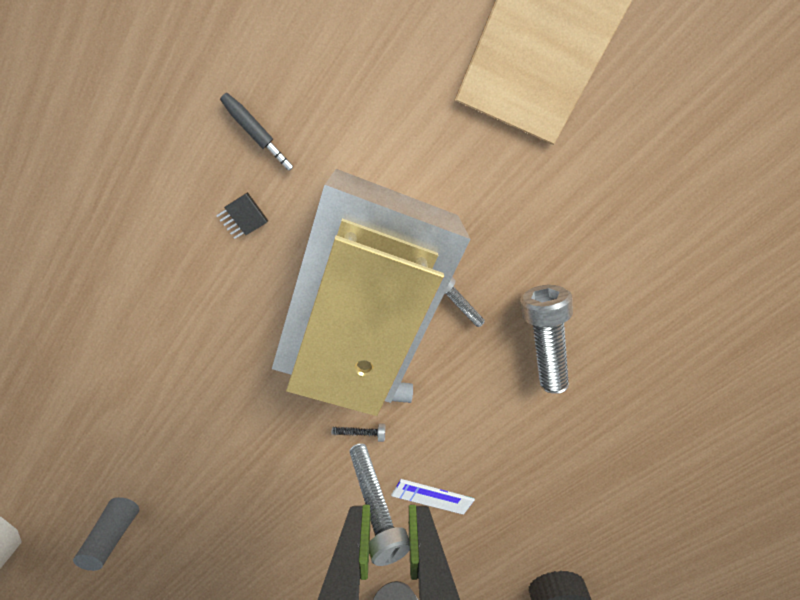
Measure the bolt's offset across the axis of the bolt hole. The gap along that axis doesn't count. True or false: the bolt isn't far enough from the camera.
False
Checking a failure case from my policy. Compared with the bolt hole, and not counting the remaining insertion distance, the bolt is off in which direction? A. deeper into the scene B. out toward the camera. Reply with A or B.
A
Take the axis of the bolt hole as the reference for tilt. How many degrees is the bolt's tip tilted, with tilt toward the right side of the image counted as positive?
-20°
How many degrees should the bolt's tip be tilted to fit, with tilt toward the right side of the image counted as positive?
20°
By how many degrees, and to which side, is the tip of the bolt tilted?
20° to the left
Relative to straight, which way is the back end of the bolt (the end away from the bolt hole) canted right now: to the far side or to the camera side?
Far side
